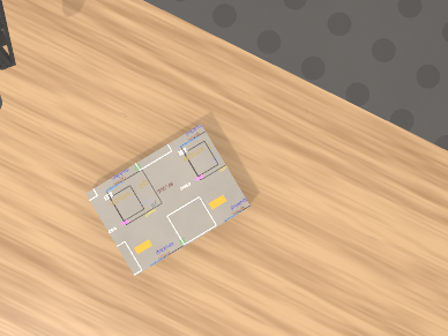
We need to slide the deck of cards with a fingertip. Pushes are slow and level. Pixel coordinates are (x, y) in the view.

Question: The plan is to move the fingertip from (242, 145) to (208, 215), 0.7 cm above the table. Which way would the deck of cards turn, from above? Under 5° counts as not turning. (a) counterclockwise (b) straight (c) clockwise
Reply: c
